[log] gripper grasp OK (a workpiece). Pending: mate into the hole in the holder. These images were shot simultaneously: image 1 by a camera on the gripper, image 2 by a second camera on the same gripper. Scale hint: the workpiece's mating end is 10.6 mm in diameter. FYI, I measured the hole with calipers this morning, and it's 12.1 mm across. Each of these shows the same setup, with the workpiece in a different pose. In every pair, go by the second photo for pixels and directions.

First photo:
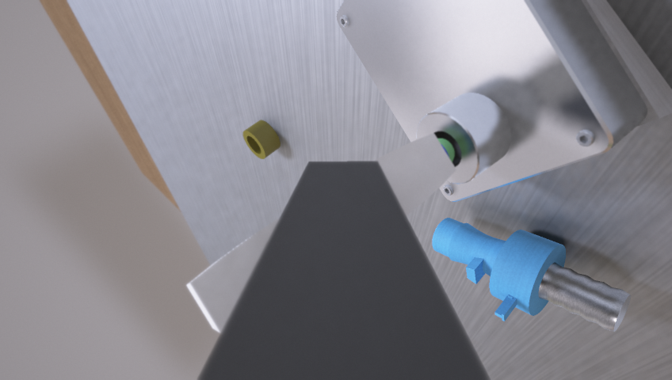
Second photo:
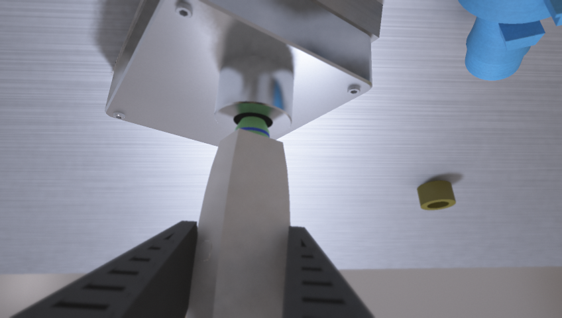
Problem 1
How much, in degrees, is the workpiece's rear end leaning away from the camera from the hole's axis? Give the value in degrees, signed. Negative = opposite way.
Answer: 0

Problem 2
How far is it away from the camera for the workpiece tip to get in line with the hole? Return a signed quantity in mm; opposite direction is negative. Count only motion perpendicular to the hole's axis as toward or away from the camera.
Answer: 0.0

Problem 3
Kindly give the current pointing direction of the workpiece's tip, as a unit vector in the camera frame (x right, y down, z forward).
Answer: [0.05, -0.94, 0.34]

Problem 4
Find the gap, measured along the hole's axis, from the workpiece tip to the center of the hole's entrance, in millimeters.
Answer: 0.2 mm

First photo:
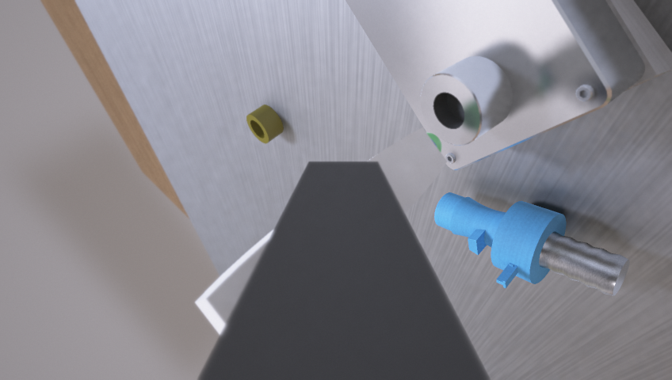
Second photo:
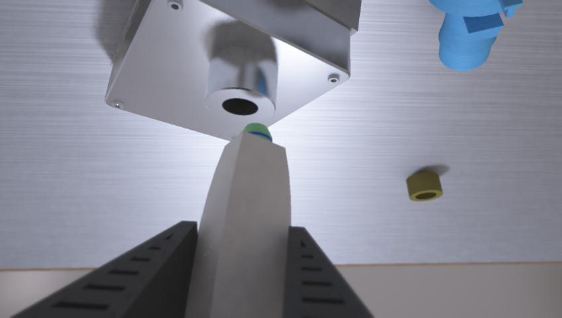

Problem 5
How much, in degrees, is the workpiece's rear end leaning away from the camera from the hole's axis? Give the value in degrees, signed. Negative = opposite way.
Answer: -7

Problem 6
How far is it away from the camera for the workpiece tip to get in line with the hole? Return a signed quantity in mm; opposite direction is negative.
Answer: 3.3

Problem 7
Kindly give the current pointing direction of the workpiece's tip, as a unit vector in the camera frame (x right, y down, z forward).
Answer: [0.07, -0.88, 0.46]

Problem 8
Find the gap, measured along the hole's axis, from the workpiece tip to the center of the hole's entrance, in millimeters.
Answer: 8.8 mm

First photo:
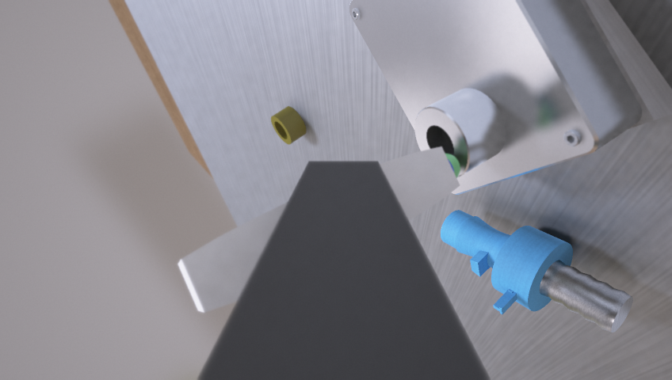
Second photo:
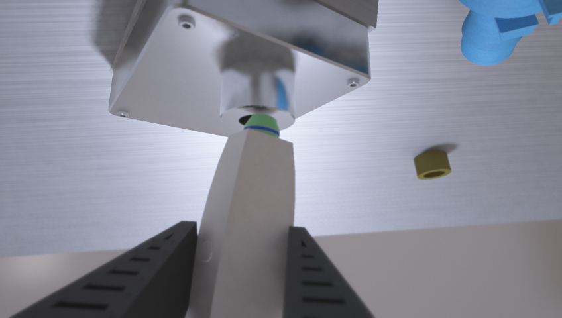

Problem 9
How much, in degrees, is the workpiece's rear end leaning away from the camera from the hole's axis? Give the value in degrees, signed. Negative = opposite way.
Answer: 1

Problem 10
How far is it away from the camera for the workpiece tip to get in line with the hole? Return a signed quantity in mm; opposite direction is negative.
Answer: 7.6

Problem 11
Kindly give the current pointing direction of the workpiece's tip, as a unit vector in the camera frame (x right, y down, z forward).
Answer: [0.14, -0.96, 0.24]

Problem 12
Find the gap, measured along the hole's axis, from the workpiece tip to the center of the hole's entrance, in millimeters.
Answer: 1.9 mm

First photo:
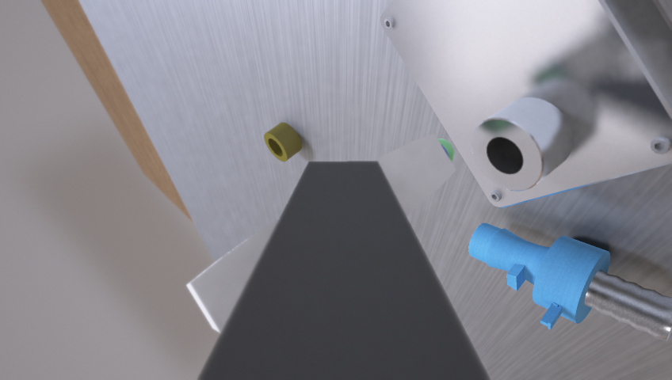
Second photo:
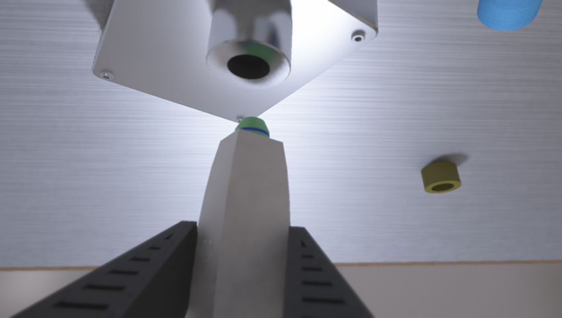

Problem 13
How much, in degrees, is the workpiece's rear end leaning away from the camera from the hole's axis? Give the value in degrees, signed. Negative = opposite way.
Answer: 0

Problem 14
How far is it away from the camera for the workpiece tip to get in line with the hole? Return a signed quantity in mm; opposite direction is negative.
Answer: -13.1

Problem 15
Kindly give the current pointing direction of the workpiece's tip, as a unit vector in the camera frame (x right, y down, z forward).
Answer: [0.05, -0.94, 0.34]

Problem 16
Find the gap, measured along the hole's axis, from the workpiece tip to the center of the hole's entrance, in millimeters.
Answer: 10.2 mm

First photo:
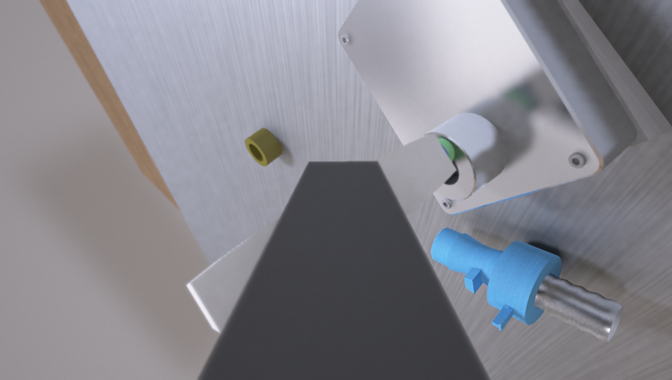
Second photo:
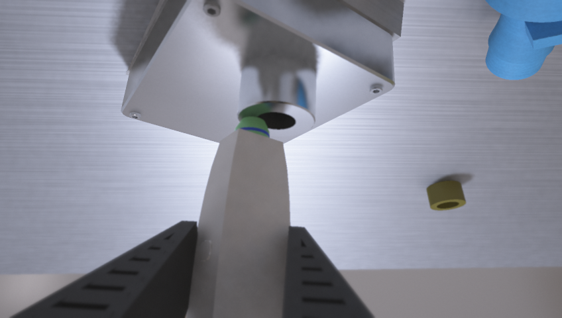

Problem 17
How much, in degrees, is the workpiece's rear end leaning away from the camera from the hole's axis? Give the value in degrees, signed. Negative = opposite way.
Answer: 0

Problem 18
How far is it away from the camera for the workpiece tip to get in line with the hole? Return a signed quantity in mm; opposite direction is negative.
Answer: -1.5

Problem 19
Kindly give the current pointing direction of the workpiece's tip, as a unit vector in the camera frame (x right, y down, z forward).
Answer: [0.05, -0.94, 0.34]

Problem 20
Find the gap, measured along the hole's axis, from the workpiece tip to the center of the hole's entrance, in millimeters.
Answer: 0.2 mm

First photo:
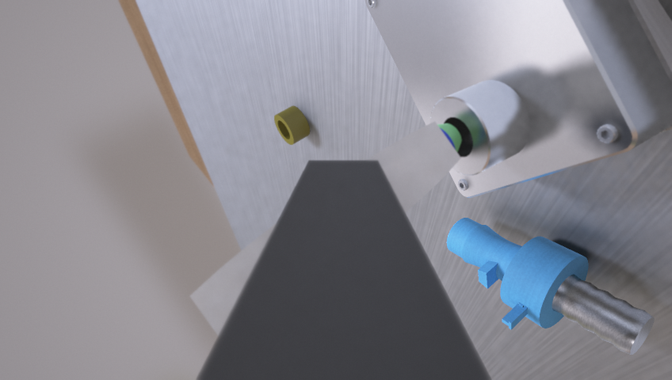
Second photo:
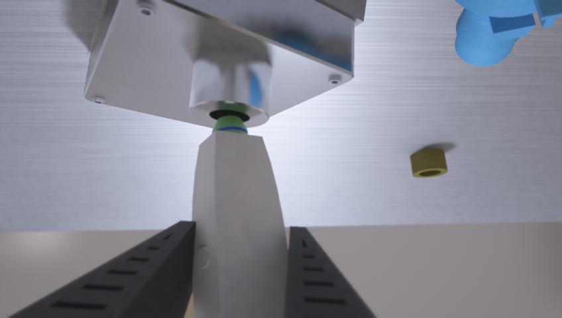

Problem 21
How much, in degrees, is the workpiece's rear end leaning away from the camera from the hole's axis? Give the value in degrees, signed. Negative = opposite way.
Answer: -7

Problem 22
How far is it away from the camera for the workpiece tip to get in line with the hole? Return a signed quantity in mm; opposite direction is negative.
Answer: -1.5

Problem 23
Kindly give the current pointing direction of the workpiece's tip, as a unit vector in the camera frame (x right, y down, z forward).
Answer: [-0.12, -0.95, 0.30]

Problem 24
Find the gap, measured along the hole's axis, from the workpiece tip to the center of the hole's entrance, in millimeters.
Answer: 0.8 mm
